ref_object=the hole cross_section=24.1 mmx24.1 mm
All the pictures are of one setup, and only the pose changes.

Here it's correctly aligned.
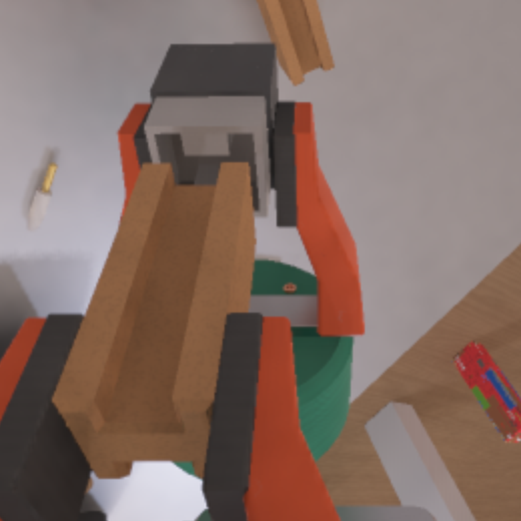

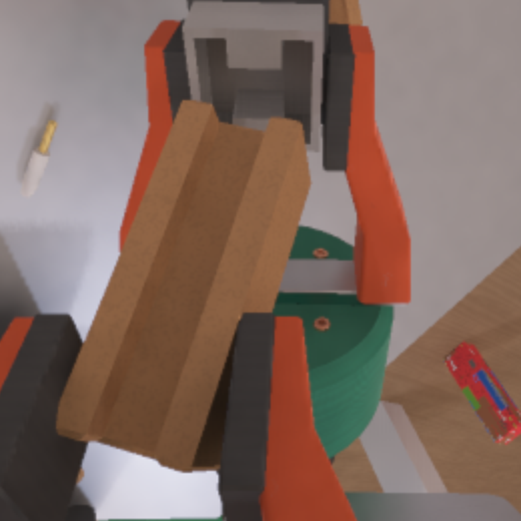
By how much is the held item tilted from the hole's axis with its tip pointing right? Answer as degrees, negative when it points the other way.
10
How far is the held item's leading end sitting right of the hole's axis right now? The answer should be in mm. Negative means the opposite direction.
0.9
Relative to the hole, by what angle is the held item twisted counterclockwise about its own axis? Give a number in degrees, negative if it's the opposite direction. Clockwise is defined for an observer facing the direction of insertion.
2
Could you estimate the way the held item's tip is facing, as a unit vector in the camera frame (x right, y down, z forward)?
[0.27, -0.91, 0.31]
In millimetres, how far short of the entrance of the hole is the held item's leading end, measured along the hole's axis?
10.0 mm
